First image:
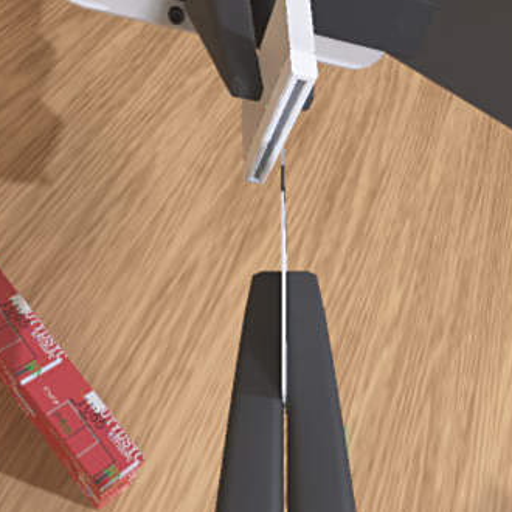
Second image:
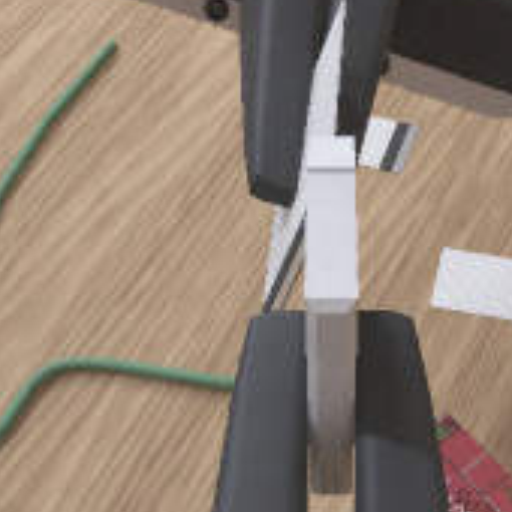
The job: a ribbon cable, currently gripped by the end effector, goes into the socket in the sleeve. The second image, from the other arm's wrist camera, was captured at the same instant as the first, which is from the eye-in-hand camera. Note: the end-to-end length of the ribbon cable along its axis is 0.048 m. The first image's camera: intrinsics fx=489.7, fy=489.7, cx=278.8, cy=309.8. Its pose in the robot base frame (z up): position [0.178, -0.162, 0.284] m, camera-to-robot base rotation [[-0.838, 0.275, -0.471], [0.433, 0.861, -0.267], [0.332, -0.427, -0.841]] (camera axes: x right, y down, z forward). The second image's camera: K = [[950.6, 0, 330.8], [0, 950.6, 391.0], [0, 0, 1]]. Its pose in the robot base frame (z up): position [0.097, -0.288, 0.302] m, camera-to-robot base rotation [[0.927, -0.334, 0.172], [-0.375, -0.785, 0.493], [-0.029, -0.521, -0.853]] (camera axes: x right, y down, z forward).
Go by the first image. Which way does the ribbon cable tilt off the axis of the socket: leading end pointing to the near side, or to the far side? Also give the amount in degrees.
0°

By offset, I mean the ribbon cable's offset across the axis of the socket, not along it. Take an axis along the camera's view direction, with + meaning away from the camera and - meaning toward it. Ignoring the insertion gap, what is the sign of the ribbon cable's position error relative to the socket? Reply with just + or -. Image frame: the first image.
+

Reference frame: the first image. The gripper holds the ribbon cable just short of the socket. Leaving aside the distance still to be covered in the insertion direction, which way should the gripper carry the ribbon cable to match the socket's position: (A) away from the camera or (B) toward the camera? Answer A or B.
B

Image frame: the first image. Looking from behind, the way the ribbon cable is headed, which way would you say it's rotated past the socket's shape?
Counterclockwise.

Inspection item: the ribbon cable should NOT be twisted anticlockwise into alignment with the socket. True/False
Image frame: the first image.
True

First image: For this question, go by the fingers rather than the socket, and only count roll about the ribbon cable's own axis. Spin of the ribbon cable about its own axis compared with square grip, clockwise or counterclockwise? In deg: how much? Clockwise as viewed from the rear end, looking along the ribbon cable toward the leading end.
1° counterclockwise
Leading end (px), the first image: (284, 190)
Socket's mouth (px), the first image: (275, 137)
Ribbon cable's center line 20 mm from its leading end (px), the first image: (284, 270)
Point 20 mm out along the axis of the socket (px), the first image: (281, 222)
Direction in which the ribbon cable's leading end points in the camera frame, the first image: [0.00, -0.94, 0.33]
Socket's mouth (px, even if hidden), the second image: (331, 252)
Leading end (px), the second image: (289, 292)
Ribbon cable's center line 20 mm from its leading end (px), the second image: (299, 193)
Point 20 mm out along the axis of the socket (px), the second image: (331, 144)
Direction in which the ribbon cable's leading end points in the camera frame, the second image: [-0.05, 0.78, -0.62]
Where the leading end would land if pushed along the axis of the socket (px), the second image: (288, 317)
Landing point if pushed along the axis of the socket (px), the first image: (282, 174)

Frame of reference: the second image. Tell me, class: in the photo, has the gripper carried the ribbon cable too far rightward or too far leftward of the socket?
It has carried it too far leftward.
